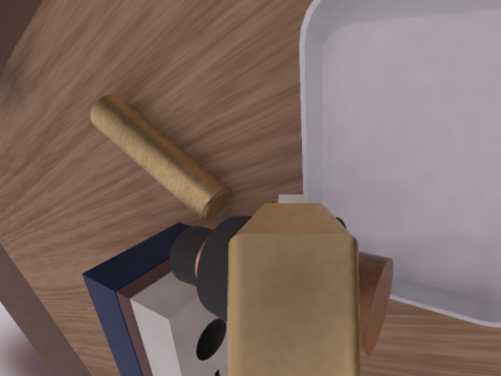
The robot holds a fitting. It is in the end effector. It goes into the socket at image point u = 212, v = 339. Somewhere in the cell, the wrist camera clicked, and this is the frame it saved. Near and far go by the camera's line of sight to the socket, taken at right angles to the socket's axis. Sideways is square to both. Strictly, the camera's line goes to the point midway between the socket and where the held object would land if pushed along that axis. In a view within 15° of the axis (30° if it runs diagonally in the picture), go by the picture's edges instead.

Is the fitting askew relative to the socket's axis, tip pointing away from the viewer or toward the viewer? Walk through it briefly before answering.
Tip at (190, 253)
50 mm back along its center line: (281, 279)
If it were straight, that would be at (279, 289)
The difference has a component of 2.1 px toward the viewer
At about 1.04 px/mm, that's 2.1 / 1.04 = 2.0 mm
Its rear end leans asin(2.0 / 50) = 2° that way, so its tip points away from the viewer
Final answer: away
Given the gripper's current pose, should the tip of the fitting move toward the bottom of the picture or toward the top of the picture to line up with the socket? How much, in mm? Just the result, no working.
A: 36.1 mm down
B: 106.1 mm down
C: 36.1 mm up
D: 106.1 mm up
A
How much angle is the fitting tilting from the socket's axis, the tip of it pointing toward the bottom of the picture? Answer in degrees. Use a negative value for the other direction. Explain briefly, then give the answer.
Tip at (190, 253)
50 mm back along its center line: (281, 279)
If it were straight, that would be at (279, 289)
The difference has a component of 9.5 px toward the top of the picture
At about 2.41 px/mm, that's 9.5 / 2.41 = 3.9 mm
Its rear end leans asin(3.9 / 50) = 4° that way, so its tip points toward the bottom of the picture
Final answer: 4
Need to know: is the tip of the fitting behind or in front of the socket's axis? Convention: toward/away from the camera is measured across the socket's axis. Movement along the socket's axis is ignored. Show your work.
Tip at (190, 253), socket at (212, 339)
Gap along the axis ≈ 10.5 mm
Pushed straight in, it lands at (175, 247)
Its miss has a component of 74.4 px toward the viewer
Scale that way ≈ 1.04 px/mm
Offset = 74.4 / 1.04 = 71.5 mm
Final answer: in front
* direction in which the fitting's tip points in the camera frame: [-0.88, -0.19, 0.43]
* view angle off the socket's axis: 60 degrees
